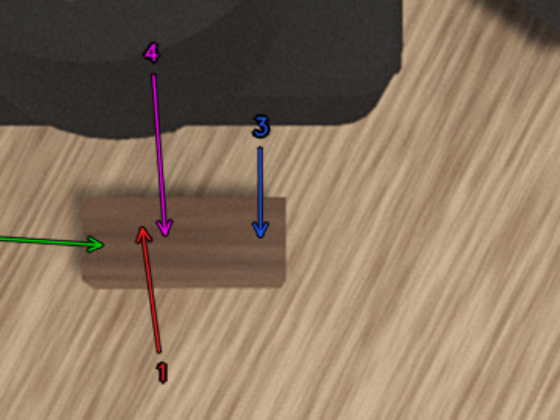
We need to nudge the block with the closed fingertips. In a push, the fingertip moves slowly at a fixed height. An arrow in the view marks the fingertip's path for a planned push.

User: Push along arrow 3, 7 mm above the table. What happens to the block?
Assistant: It slides, and turns clockwise by about 30° (seen from above).
